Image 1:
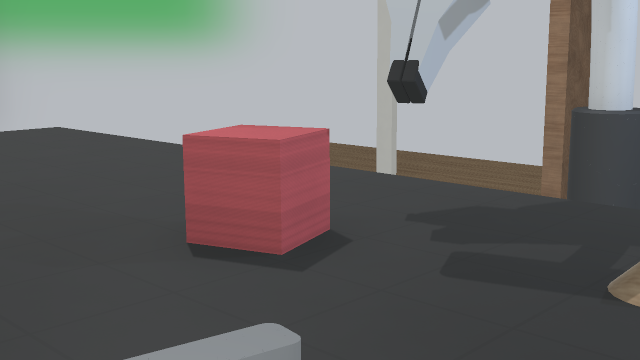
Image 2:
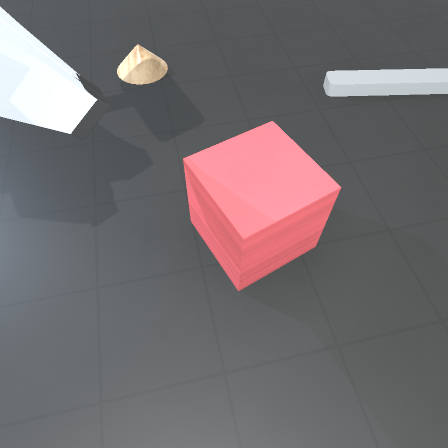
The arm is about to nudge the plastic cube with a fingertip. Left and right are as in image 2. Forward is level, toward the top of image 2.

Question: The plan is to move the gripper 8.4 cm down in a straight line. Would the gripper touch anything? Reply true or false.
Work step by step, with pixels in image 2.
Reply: Path of the gripper's tip: (91, 114) to (130, 220)
Height above the table: 6.9 cm to -1.5 cm
After 6.4 cm, a finger hits the table at (109, 204).
Answer: true
